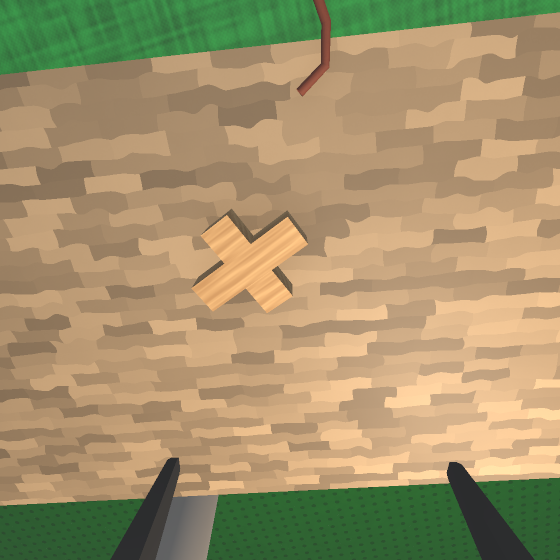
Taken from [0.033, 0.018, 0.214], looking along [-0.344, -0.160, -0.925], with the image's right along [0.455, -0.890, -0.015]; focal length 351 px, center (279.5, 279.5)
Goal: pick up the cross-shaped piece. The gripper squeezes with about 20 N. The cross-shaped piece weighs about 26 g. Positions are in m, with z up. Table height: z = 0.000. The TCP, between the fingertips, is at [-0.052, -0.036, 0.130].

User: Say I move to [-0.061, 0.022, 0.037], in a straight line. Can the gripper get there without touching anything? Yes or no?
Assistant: Yes
